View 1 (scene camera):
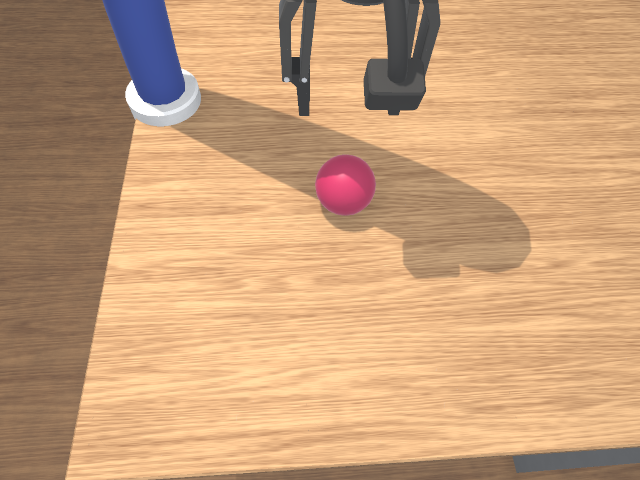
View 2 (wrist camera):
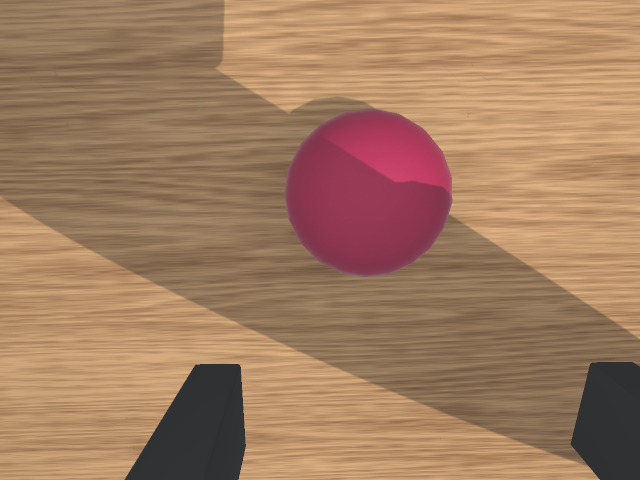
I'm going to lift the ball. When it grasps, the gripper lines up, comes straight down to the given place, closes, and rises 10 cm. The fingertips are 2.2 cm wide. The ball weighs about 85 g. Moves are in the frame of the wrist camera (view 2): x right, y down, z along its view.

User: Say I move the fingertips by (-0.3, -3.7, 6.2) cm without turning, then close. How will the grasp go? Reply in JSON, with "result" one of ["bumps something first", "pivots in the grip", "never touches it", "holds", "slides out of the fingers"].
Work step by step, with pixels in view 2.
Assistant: Open fingertips: (269, 239) and (459, 239)
Their height above the table: 4.0 cm
Way in: clear.
The fingers overlap it by 2.5 cm from their tips.
Width at the pads: 6.0 cm
Once gripped, the pads press on it about 15° from head-on.
Weight: about 85 g
Center of mass: (366, 195), 1.6 cm horizontally from the middle of where it's gripped
The pads can hold that.
Answer: {"result": "holds"}
